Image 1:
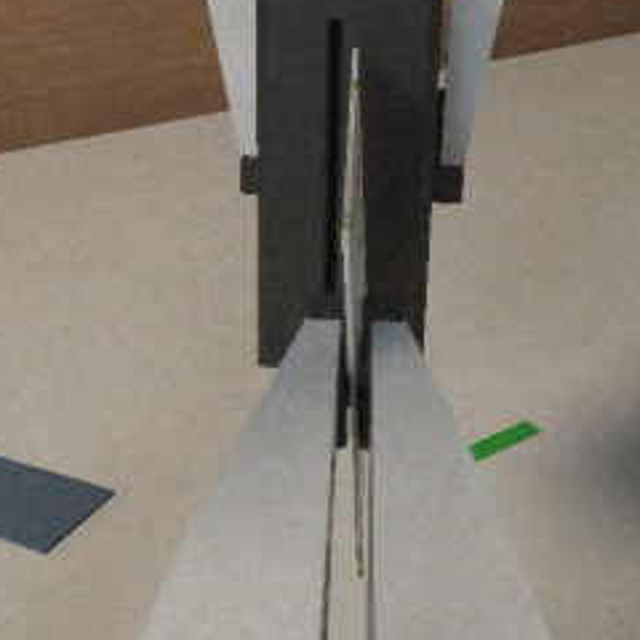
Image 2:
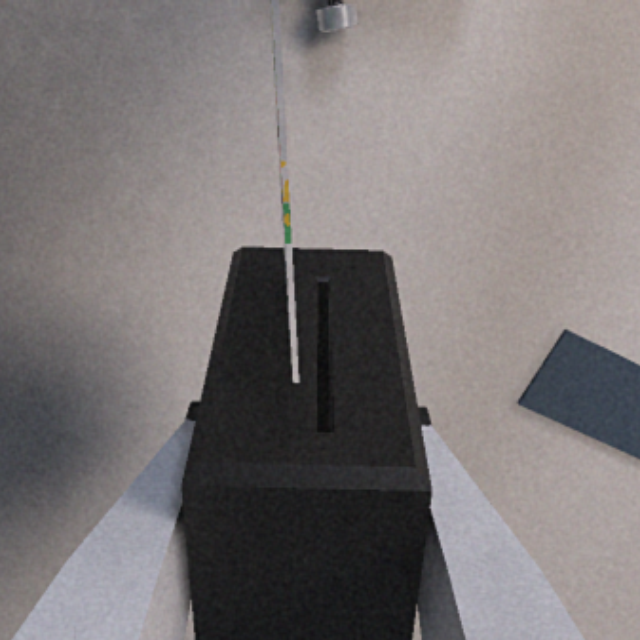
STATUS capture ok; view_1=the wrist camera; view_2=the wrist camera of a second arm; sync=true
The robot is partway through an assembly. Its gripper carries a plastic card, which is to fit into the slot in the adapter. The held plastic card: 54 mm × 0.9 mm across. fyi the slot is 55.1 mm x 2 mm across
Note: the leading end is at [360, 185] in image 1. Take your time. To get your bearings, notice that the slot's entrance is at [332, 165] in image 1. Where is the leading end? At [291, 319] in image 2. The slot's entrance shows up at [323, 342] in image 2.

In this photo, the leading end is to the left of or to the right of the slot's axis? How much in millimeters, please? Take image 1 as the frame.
Right, 6.4 mm
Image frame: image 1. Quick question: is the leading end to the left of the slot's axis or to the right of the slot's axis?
Right
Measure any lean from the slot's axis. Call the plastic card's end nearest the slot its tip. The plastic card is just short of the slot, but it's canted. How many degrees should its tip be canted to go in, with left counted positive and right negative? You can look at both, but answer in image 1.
-5.0°
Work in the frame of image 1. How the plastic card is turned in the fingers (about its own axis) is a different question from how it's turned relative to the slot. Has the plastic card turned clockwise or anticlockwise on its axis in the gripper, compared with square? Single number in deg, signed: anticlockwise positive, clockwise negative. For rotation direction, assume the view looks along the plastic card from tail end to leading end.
3.4
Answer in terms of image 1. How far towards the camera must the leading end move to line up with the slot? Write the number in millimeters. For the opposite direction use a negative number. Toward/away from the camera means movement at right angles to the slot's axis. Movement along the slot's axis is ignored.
1.3
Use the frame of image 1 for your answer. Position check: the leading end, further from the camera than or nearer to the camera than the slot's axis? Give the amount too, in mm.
Further, 1.3 mm
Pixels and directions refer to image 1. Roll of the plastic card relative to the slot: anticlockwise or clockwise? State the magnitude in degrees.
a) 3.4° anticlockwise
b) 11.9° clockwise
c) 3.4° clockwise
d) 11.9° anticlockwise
a
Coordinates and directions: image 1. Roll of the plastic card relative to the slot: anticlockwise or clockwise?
Anticlockwise
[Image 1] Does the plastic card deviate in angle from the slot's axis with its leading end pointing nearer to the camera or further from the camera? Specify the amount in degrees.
Nearer, 4.5°
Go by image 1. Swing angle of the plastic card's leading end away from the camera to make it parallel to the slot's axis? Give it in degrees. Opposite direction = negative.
4.5
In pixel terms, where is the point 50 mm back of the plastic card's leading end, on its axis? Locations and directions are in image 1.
[357, 298]
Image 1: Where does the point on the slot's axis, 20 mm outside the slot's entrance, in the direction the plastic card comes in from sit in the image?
[322, 192]
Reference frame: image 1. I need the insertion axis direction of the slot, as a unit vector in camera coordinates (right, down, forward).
[0.08, -0.39, 0.92]
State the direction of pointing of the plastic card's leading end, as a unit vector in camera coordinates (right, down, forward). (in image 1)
[0.02, -0.48, 0.88]
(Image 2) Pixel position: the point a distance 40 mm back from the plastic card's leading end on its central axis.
[277, 73]
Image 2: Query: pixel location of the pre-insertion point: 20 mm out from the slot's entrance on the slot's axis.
[326, 233]
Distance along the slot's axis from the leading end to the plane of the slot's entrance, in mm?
2.9 mm
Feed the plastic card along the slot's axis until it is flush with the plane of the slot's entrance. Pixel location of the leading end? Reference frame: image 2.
[291, 334]
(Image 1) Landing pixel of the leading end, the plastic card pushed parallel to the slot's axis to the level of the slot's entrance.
[361, 181]
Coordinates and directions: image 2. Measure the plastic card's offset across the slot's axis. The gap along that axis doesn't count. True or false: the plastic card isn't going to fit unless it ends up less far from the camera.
True
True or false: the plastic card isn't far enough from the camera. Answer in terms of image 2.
False
